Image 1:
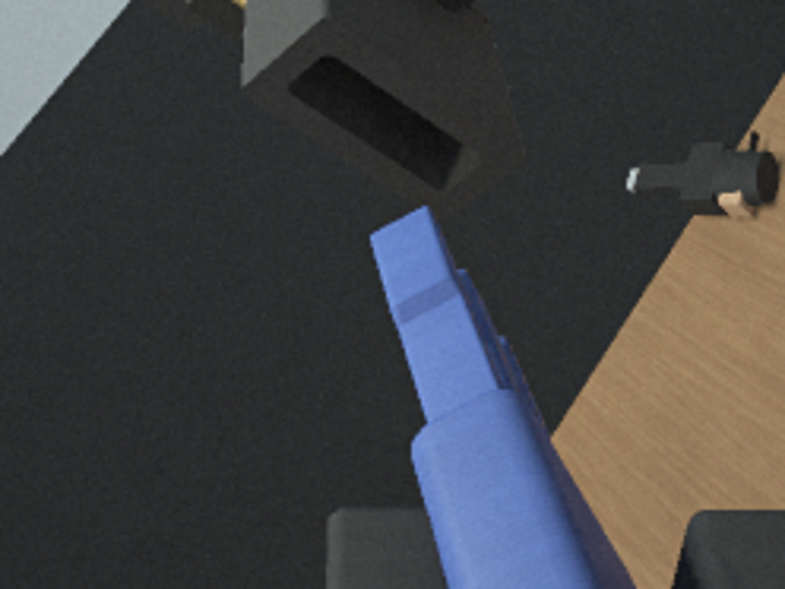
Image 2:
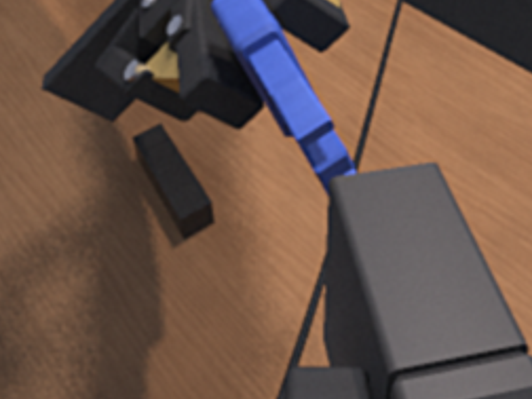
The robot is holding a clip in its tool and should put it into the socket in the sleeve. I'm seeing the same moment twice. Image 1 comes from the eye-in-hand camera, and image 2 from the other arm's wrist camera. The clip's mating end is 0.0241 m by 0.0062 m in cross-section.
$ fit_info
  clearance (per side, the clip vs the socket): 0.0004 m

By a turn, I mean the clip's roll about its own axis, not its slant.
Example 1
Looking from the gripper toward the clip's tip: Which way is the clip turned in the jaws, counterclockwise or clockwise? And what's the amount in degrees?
counterclockwise, 26°
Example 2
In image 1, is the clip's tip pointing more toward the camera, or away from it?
away
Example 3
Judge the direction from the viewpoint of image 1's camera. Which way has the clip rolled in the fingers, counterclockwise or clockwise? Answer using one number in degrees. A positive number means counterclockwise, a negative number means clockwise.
26
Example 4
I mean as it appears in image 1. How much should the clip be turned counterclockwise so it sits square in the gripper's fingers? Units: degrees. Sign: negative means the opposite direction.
-26
